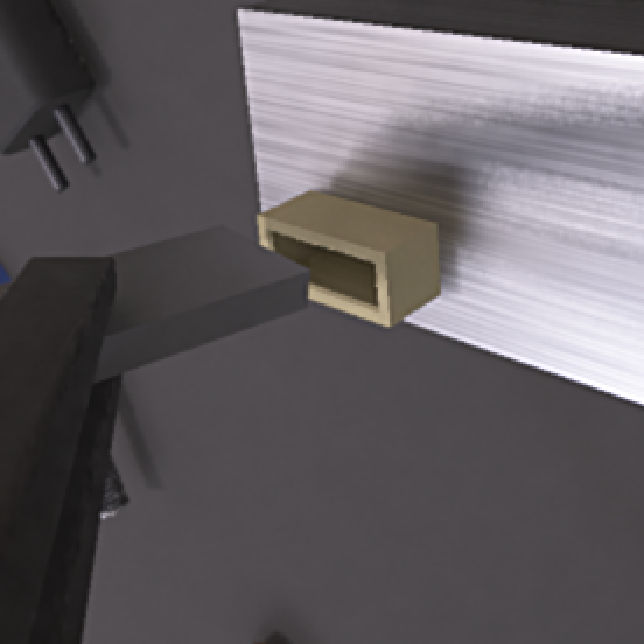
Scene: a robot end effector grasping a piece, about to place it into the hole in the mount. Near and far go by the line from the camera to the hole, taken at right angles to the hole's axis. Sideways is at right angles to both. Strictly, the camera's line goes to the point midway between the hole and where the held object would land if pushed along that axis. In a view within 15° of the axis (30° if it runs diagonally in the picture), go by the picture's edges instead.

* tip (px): (264, 264)
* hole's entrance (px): (321, 269)
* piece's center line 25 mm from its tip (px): (136, 303)
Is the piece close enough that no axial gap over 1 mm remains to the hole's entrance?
no
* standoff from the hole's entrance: 8.7 mm
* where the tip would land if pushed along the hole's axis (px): (301, 245)
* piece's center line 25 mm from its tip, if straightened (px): (144, 326)
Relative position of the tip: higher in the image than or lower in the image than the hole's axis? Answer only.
higher
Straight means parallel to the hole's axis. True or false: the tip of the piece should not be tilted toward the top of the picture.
False
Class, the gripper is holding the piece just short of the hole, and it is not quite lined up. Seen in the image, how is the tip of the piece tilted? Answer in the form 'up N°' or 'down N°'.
down 8°
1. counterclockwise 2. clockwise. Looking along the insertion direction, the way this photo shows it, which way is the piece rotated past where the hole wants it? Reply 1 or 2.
2
